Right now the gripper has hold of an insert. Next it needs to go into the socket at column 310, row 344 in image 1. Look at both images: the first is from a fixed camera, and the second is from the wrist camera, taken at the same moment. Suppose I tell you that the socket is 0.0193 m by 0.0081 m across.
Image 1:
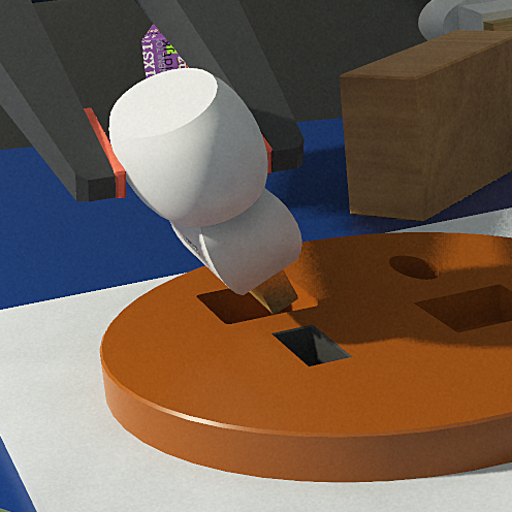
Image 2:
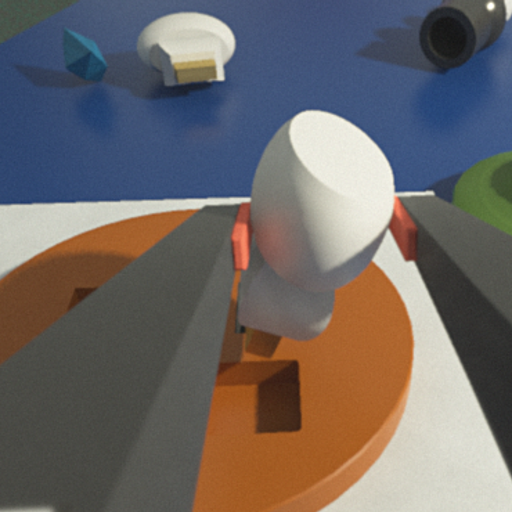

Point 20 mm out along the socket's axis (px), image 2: (248, 238)
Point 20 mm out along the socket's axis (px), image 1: (301, 245)
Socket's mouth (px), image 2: (254, 306)
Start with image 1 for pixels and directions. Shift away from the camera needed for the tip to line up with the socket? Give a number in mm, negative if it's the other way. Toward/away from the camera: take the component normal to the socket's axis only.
-14.6
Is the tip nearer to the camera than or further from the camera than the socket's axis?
Further
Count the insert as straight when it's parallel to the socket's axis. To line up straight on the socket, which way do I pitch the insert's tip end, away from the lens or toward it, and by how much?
Toward the lens, 10°
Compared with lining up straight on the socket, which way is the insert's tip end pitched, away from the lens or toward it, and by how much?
Away from the lens, 10°
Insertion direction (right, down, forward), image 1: [0.09, 0.95, 0.29]
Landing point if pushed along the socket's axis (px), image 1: (273, 321)
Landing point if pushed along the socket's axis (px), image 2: (259, 350)
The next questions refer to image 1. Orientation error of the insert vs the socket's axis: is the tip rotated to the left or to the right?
Right
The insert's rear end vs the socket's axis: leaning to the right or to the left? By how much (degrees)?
Left, 21°
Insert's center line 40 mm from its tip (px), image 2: (328, 180)
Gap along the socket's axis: 5.9 mm
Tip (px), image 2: (257, 331)
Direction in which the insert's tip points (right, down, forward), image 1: [0.44, 0.79, 0.41]
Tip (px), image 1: (271, 293)
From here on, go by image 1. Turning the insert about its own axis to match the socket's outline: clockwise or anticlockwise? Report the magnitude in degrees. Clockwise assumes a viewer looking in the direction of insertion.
0°
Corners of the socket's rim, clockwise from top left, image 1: (273, 333), (311, 325), (350, 356), (309, 365)
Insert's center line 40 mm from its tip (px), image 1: (177, 128)
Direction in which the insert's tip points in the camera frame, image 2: [-0.39, 0.73, 0.56]
